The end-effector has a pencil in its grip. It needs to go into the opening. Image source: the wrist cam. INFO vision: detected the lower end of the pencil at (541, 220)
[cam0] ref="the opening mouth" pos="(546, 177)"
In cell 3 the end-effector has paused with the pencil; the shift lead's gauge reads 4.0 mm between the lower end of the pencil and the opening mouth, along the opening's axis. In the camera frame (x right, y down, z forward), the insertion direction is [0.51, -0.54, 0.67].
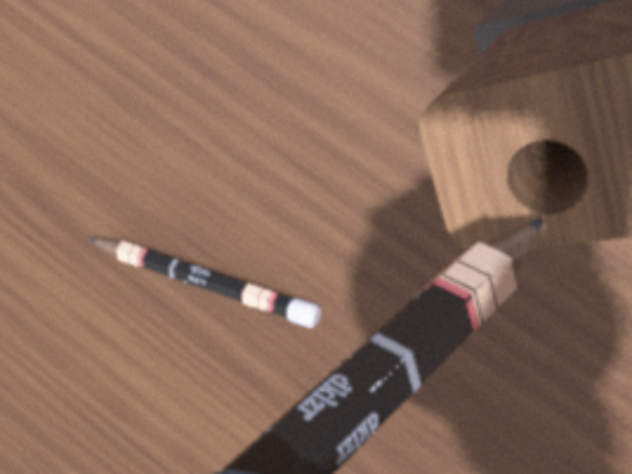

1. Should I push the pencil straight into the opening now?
No. Swing the pencil's tail end 8° right, pivoting on its leading end. Shift the pencil 1 mm left and 5 mm up in the image. Then push it straight in.
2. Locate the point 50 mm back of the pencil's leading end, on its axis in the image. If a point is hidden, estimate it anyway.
(379, 375)
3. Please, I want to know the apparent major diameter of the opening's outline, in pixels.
82 px
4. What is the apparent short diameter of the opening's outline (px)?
74 px
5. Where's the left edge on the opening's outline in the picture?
(507, 168)
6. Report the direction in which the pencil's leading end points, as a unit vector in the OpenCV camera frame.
[0.62, -0.49, 0.61]
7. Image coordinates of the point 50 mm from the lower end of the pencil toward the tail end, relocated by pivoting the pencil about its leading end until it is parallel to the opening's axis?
(431, 396)
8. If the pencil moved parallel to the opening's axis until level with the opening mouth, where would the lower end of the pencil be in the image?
(547, 210)
